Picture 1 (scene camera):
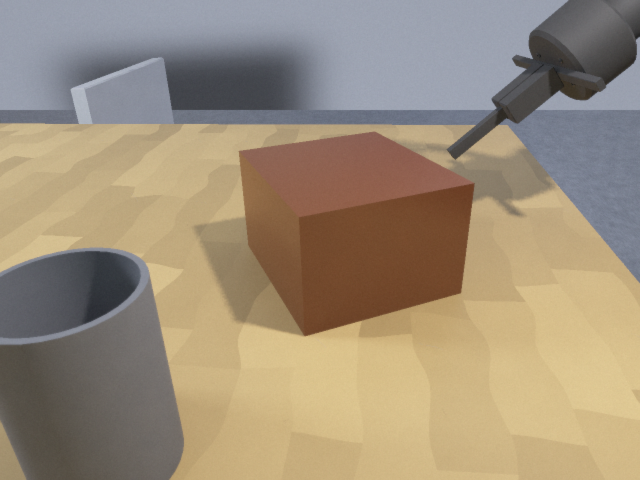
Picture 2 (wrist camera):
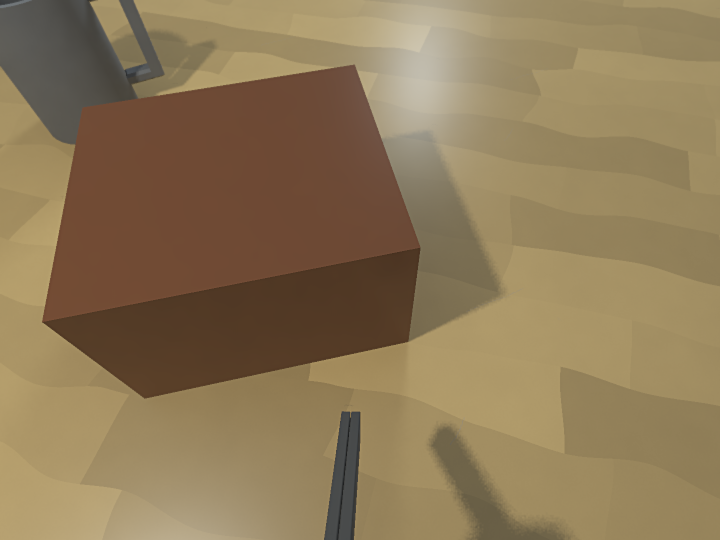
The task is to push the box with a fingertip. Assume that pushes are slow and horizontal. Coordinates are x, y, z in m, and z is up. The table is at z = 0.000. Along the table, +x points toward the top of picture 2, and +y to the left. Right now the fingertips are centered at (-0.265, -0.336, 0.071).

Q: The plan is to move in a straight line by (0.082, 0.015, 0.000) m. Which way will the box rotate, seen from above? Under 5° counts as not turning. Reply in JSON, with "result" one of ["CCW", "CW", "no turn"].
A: {"result": "CCW"}

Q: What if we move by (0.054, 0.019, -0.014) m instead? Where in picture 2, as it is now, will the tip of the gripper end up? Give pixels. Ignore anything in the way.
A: (311, 309)

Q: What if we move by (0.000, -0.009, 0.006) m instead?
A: (376, 419)

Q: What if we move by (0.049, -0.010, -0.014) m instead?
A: (377, 318)

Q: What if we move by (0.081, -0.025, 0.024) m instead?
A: (412, 204)

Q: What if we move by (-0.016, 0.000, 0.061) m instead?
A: (337, 423)

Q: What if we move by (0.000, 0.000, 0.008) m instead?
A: (349, 417)

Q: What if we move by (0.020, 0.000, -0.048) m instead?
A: (356, 407)

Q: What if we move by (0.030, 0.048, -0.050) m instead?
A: (258, 389)
